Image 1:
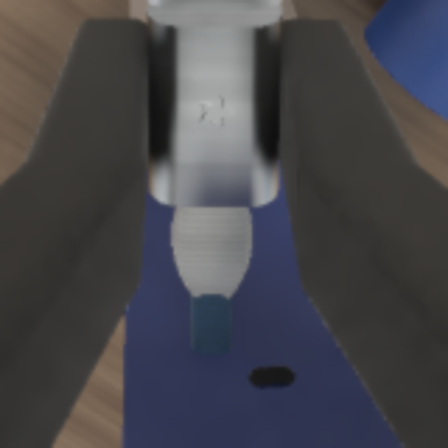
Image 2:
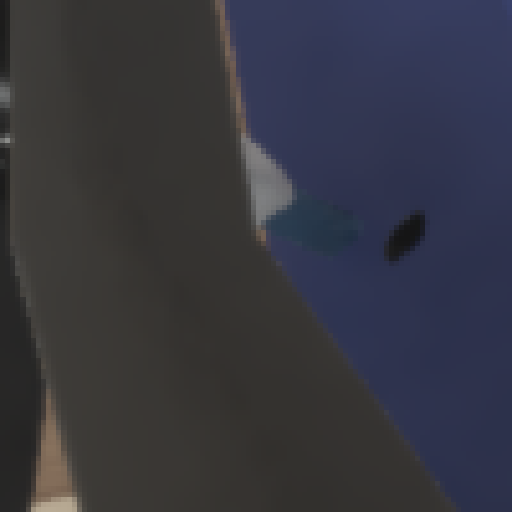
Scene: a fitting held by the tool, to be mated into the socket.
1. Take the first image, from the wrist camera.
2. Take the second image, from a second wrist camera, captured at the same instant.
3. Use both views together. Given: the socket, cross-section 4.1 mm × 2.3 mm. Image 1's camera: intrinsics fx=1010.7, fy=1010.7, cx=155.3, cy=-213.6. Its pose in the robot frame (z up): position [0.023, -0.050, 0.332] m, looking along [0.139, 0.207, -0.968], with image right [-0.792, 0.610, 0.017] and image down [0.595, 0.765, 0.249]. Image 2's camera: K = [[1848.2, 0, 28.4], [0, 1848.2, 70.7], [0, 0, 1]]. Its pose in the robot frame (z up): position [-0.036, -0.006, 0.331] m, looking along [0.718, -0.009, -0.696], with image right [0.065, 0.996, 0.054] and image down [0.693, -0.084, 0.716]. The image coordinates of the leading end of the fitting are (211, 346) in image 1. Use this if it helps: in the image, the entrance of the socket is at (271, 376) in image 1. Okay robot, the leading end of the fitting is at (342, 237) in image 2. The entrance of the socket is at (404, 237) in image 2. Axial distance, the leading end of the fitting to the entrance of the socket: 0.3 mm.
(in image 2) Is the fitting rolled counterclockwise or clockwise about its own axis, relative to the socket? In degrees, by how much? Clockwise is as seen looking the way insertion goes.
Clockwise, 2.3 degrees

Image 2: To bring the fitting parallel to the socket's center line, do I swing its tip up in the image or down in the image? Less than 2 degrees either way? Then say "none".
Up

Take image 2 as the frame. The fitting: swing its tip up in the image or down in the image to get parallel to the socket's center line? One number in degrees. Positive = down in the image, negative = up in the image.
-4.3

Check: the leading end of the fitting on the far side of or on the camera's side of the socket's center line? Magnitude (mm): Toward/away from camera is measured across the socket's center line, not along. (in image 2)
Far side, 6.3 mm

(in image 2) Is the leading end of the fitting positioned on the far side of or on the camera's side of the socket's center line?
Far side

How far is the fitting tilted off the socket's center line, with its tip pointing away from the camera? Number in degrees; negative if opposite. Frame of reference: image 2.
1.0
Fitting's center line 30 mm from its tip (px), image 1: (213, 51)
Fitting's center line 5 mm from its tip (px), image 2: (285, 211)
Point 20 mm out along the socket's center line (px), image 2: (142, 144)
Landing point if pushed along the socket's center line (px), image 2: (346, 238)
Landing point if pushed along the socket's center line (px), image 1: (211, 348)
